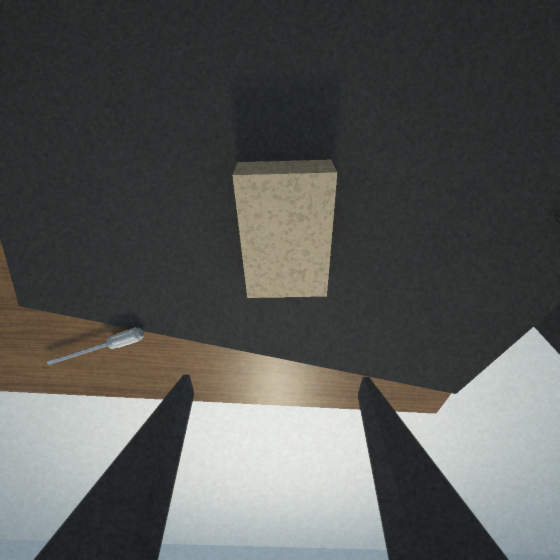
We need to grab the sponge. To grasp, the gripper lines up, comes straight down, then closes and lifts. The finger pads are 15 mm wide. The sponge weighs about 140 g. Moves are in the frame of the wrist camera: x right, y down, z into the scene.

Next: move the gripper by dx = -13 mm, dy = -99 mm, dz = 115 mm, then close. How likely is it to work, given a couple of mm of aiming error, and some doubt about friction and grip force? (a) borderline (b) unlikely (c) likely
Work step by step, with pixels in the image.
Open fingertips: (217, 211) and (306, 212)
Their height above the table: -13 mm
Way in: a finger hits the sponge at (311, 229).
Answer: b
